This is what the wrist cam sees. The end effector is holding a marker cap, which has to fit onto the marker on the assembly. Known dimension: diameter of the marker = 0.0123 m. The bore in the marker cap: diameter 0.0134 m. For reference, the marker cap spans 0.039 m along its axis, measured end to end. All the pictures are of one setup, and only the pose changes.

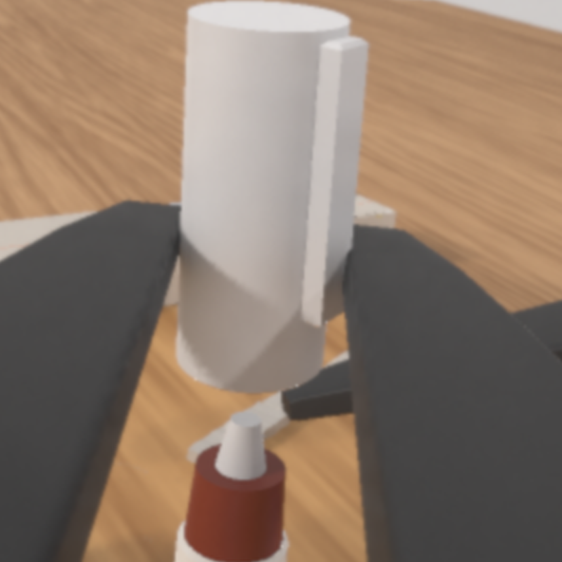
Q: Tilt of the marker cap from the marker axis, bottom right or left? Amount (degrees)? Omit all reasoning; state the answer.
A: right, 3°
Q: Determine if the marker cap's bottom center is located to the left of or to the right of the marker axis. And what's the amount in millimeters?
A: left, 0.3 mm
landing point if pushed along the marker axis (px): (241, 437)
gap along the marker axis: 10.1 mm

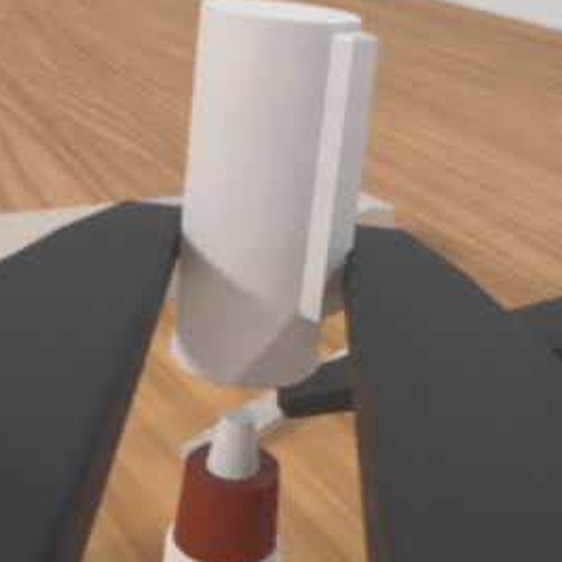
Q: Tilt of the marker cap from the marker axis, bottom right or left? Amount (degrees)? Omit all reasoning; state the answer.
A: 0°
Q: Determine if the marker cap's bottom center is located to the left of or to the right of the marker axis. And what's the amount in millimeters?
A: left, 0.1 mm
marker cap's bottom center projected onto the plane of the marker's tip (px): (237, 415)
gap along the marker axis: 7.4 mm

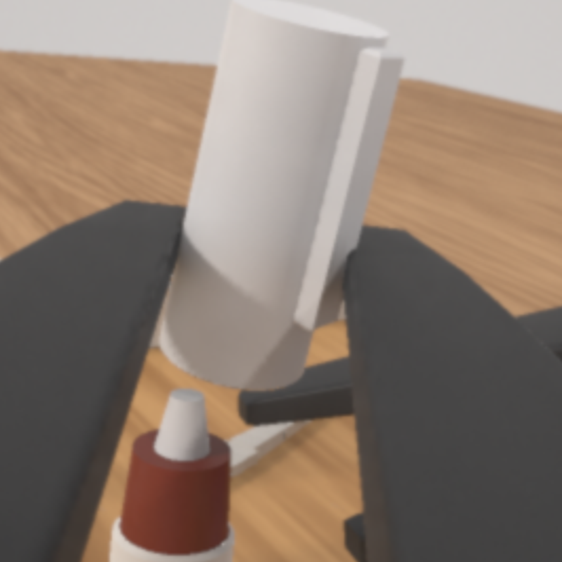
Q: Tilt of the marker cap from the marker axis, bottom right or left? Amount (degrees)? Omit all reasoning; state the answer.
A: left, 7°
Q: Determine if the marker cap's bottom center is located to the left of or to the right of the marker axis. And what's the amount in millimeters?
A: right, 4.5 mm
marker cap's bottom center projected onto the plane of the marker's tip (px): (228, 386)
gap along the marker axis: 3.9 mm
